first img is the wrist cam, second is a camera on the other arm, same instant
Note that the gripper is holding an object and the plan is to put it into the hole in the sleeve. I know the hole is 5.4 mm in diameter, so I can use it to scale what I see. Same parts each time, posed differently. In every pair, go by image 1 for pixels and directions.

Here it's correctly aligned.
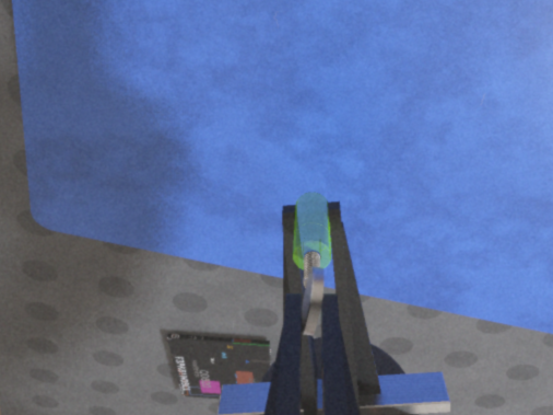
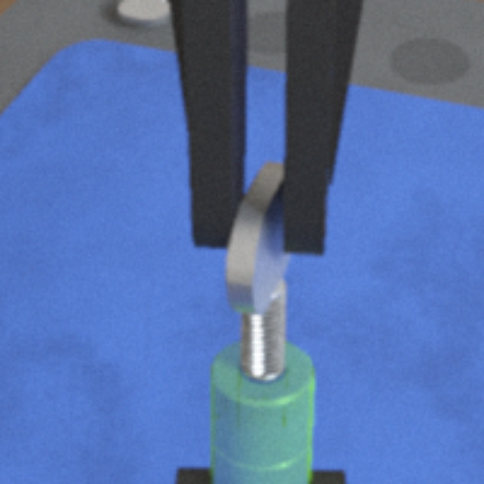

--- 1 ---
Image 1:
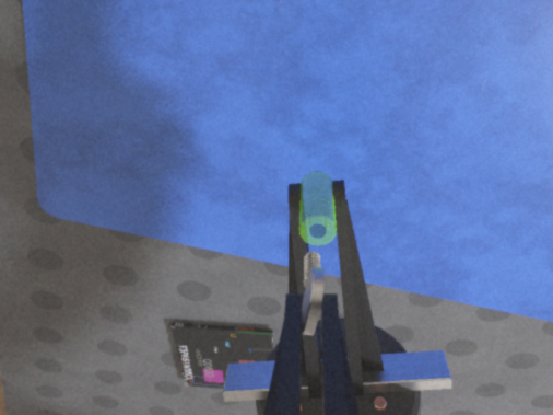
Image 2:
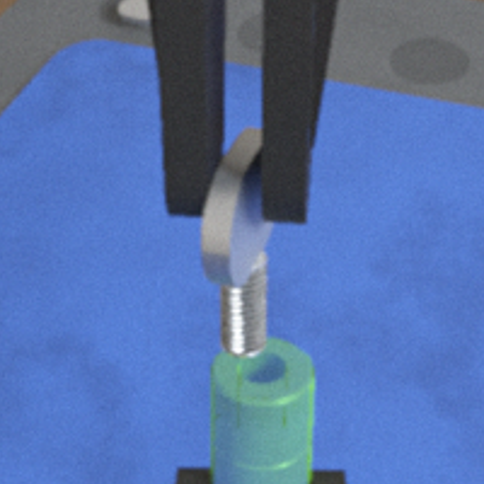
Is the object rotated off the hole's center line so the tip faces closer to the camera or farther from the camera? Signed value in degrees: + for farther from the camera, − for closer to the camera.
0

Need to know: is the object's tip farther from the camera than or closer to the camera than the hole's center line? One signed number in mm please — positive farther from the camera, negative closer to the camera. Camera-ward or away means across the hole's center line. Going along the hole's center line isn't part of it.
5

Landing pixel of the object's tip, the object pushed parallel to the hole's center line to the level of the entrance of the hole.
[312, 243]

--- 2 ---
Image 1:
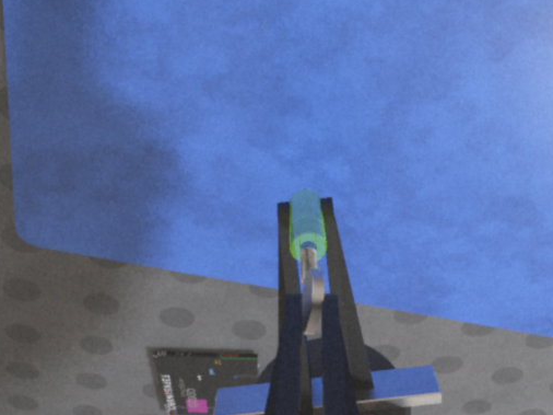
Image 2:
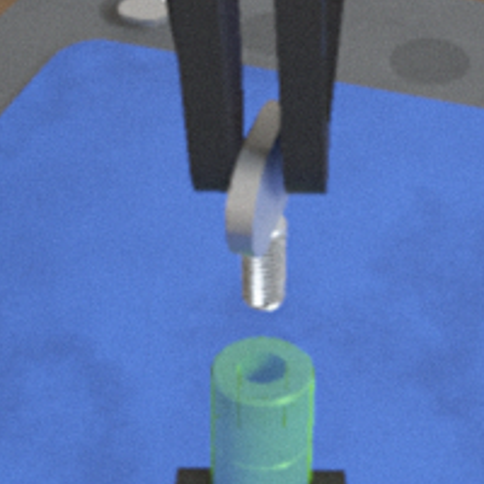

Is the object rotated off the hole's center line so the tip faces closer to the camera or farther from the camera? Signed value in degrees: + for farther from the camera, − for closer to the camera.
-9

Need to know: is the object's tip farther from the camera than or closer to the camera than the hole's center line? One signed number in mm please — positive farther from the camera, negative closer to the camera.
-4

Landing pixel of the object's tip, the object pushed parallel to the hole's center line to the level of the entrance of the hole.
[306, 238]

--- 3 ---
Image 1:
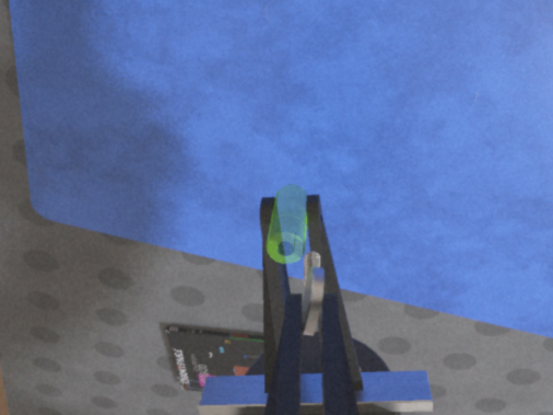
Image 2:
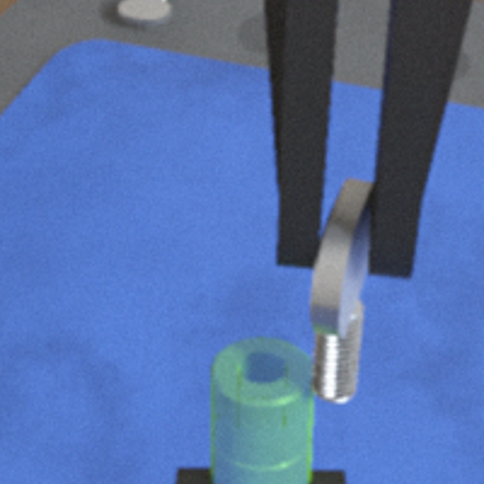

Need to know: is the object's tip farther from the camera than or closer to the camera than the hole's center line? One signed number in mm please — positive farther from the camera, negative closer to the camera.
2

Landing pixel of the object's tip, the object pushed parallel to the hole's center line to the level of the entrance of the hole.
[312, 256]
